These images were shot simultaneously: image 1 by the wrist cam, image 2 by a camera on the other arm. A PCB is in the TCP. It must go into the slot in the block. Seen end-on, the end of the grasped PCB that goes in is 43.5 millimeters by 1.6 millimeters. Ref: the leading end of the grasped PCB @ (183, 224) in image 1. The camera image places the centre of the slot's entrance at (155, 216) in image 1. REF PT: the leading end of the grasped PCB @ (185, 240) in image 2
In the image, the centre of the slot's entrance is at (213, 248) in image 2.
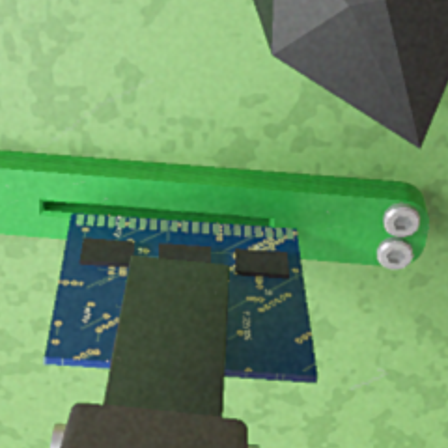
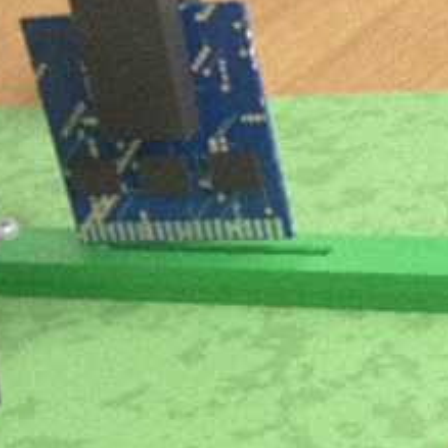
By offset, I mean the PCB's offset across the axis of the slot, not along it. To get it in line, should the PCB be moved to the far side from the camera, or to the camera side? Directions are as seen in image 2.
To the camera side, 3.0 mm.

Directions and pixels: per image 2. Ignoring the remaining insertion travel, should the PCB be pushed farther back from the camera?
No.

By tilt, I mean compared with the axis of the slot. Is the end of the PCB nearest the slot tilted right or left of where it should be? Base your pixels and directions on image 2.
right

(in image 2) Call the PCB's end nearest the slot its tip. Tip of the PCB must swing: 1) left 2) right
1

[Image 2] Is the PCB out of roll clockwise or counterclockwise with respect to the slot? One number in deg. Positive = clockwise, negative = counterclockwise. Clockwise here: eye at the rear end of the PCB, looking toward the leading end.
1

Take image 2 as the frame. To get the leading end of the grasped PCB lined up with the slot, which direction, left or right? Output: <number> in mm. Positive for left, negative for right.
-4.6

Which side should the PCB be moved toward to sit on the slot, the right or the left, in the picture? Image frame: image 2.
right
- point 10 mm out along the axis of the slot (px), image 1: (151, 244)
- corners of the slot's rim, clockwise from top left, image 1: (42, 202), (270, 220), (269, 231), (42, 212)
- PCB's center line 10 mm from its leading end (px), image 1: (182, 252)
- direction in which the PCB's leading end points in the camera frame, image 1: [0.05, -0.54, 0.84]
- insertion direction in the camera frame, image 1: [0.10, -0.54, 0.84]
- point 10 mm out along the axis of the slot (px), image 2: (203, 197)
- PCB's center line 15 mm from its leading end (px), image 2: (166, 163)
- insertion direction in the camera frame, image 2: [0.11, 0.92, 0.39]
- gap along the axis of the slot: 1.3 mm
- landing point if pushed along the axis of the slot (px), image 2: (186, 246)
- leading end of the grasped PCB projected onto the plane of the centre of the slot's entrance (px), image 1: (183, 220)

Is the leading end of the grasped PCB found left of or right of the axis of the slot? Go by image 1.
right

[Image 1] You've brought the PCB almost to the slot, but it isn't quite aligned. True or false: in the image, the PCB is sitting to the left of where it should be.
False
